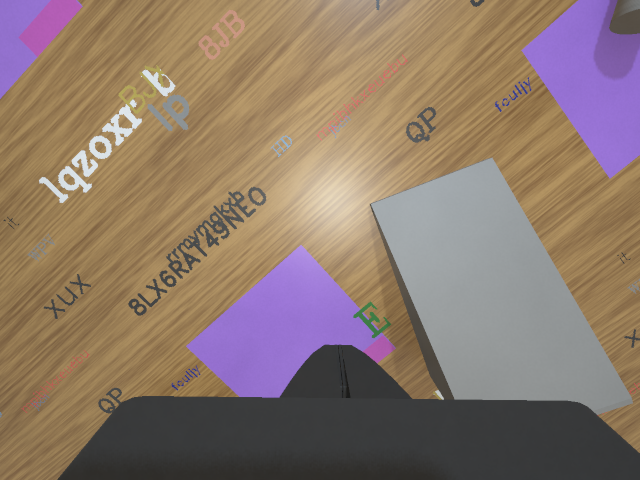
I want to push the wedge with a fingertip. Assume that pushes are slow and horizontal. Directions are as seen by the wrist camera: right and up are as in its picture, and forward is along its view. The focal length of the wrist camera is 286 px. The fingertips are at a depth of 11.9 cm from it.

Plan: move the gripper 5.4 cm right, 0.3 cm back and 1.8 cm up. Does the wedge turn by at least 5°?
No

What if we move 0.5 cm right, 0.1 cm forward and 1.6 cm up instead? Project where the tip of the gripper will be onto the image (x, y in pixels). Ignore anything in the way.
(349, 317)
